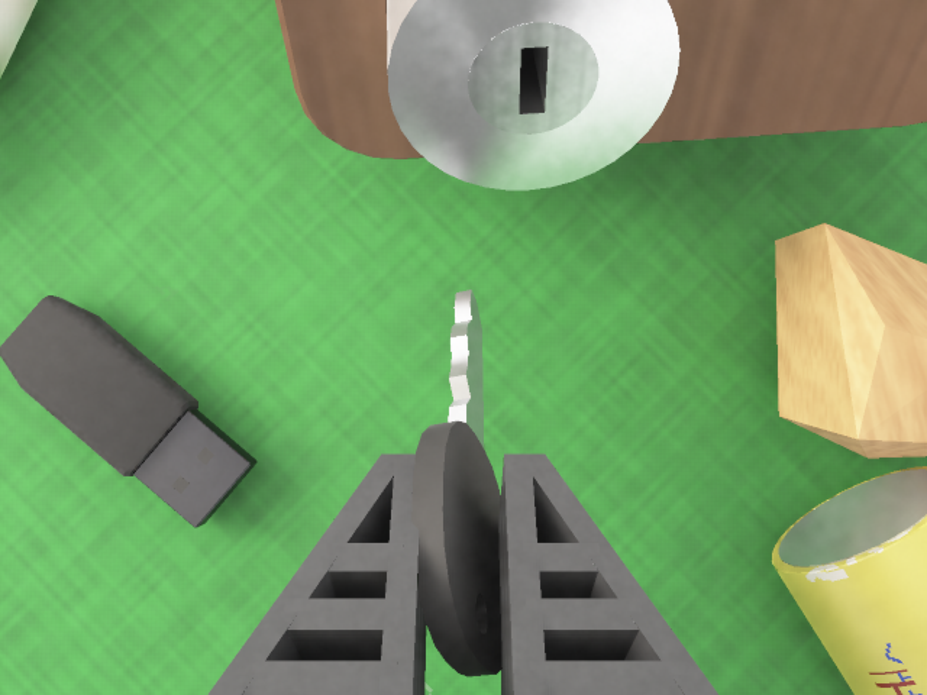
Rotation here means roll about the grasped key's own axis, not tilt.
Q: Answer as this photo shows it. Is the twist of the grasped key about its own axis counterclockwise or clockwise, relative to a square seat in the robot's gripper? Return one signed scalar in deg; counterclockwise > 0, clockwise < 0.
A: 18
